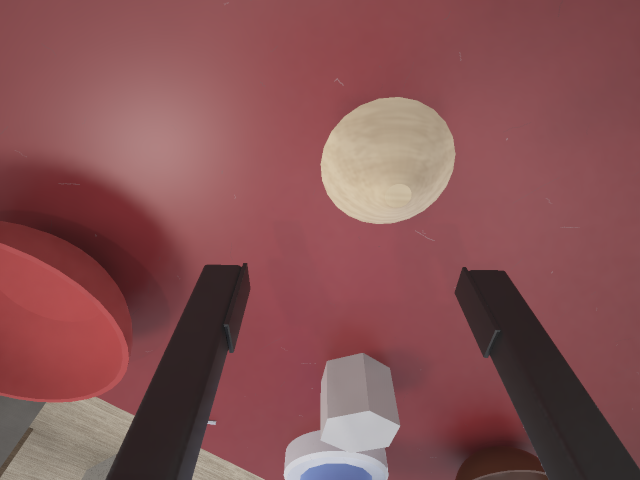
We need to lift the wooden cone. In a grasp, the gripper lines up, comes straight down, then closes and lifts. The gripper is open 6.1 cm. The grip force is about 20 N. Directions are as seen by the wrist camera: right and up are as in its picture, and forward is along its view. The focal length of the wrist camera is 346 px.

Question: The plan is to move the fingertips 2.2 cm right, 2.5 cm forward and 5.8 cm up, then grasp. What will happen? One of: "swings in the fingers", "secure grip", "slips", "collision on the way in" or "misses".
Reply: misses

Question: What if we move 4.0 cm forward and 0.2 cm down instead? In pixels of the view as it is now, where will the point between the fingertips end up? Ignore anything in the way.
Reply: (343, 271)

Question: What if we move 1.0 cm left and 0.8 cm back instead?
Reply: (319, 281)
